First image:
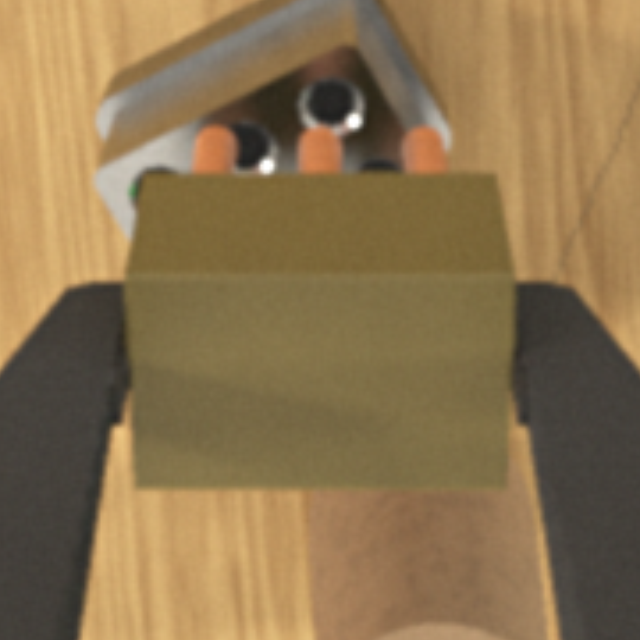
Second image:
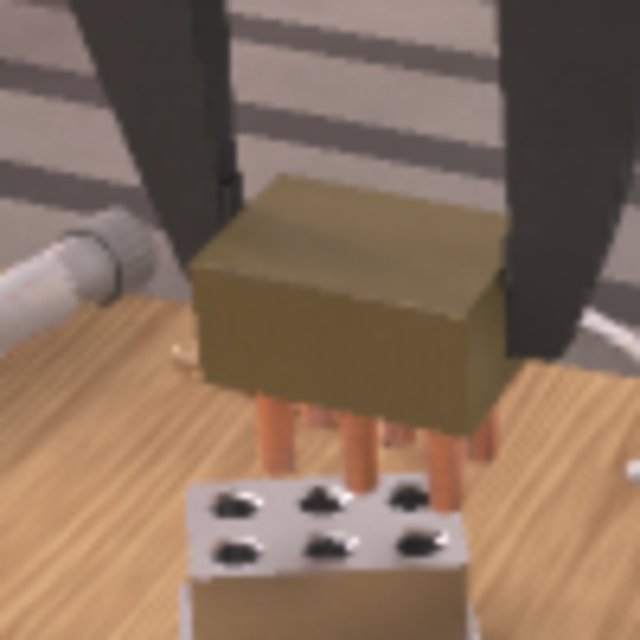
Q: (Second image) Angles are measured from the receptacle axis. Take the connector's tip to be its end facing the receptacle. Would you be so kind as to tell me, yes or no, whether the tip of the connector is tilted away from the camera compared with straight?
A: Yes
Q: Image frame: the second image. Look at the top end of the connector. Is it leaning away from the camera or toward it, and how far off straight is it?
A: Toward the camera, 5.1 degrees
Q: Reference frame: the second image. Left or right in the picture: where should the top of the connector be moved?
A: Right
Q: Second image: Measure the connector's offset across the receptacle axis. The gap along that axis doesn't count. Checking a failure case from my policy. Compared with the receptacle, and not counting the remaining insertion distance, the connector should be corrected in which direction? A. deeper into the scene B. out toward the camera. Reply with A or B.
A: B
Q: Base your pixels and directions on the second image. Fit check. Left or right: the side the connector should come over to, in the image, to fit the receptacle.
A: Left
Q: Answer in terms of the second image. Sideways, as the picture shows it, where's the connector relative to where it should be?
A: Too far right
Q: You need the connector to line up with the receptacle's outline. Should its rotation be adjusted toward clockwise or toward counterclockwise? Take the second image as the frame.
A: It should be adjusted toward counterclockwise.
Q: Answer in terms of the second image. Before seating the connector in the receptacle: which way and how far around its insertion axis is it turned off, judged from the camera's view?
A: clockwise 28.9°
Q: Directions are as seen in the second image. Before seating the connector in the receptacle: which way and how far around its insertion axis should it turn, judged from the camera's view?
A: counterclockwise 28.9°
